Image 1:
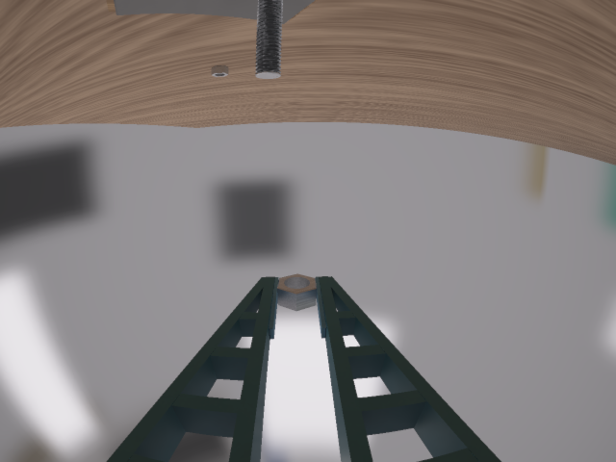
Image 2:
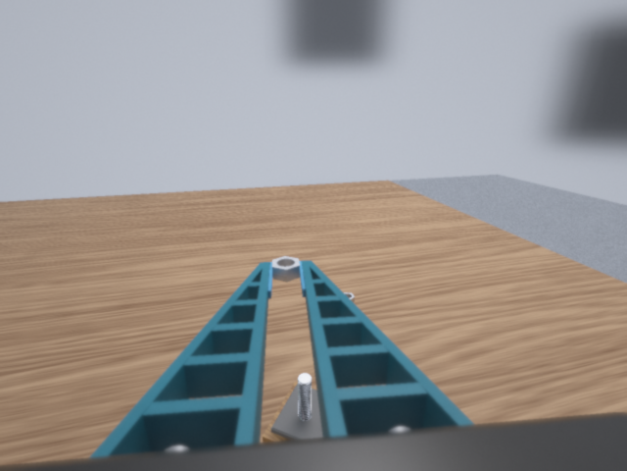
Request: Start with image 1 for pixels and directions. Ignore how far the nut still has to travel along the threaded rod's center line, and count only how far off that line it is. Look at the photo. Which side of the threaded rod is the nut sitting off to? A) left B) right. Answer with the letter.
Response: B

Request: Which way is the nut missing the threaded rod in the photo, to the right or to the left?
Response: It's missing it to the right.
